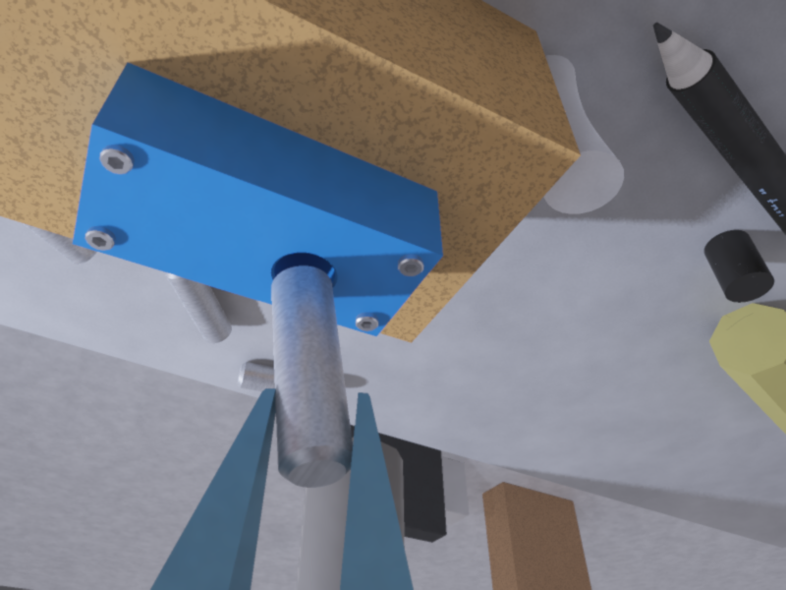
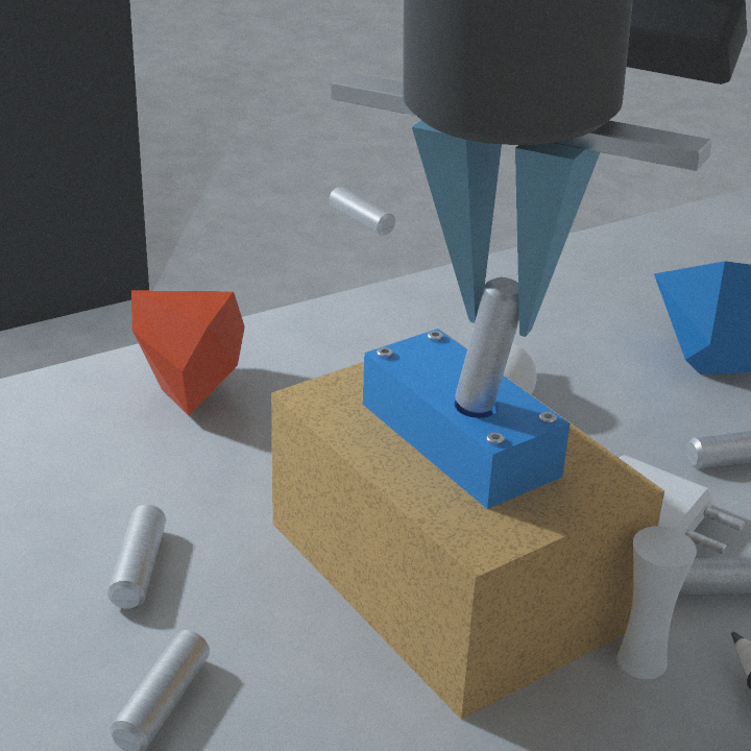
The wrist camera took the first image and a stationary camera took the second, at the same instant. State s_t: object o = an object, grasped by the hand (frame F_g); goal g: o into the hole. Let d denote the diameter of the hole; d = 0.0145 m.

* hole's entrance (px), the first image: (304, 275)
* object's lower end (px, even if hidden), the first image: (301, 281)
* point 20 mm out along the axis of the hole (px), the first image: (296, 343)
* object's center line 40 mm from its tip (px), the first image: (313, 429)
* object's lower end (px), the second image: (473, 404)
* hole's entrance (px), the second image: (476, 405)
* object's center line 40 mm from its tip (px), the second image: (500, 309)
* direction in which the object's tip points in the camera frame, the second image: [-0.18, 0.80, 0.57]
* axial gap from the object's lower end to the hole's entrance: 1.0 mm
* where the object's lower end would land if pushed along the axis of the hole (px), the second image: (473, 406)
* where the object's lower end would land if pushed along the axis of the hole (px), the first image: (301, 279)
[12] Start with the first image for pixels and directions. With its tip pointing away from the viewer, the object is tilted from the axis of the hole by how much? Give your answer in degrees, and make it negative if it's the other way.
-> 3
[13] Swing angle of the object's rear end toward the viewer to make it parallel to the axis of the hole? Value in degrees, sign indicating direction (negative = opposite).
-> -3
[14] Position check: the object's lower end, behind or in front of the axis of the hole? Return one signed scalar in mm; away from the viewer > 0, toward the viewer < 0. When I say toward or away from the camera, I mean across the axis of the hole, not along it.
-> 1.3
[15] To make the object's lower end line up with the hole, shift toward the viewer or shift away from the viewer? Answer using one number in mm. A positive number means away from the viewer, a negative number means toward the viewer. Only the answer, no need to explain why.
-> -1.3
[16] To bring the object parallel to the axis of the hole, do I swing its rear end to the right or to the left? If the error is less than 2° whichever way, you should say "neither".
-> left
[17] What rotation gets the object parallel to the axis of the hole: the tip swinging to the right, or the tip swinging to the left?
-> right
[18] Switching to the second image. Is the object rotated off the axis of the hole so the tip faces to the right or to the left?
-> left
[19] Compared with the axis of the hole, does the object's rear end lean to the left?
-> no
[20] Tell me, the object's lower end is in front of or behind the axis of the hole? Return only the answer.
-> in front
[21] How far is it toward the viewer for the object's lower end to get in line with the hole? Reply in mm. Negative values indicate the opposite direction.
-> -0.8
